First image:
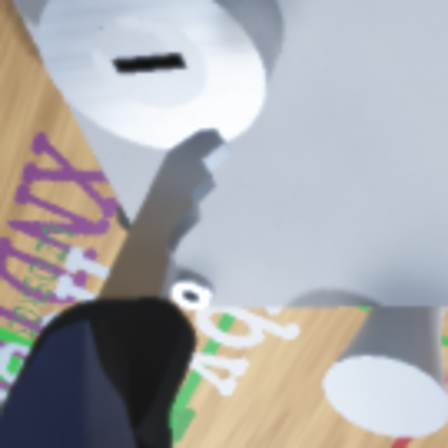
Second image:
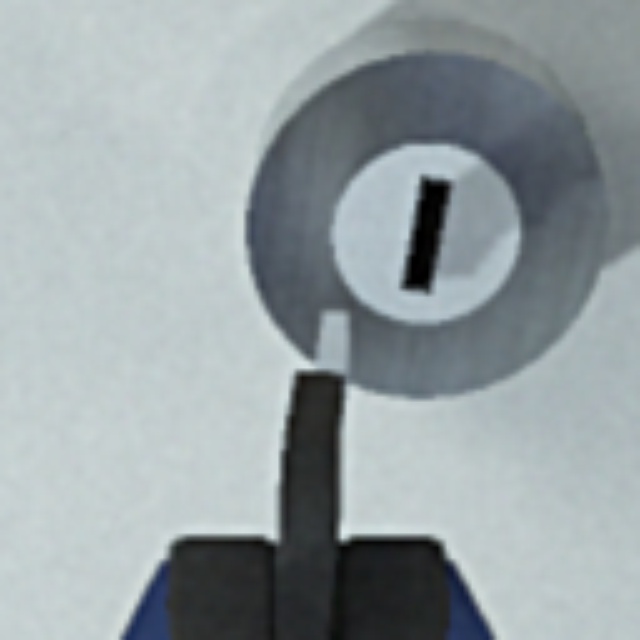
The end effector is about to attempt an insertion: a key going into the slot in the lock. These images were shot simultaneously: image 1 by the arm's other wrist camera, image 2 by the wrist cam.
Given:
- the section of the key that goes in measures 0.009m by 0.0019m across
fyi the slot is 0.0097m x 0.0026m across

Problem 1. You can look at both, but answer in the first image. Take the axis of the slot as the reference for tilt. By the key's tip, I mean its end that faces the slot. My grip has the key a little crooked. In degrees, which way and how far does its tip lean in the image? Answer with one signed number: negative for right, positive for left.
-2°

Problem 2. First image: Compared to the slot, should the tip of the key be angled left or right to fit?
Left.

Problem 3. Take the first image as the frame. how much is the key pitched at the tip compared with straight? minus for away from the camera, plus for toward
+5°

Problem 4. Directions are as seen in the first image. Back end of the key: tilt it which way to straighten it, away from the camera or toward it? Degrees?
Toward the camera, 5°

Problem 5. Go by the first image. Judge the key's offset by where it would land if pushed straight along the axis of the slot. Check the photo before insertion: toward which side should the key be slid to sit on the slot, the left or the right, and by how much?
The left, 10.3 mm

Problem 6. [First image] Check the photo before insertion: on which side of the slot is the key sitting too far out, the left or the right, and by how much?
The right, 10.3 mm

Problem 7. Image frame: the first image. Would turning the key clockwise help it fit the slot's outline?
Yes.

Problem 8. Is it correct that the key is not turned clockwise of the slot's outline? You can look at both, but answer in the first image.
Yes
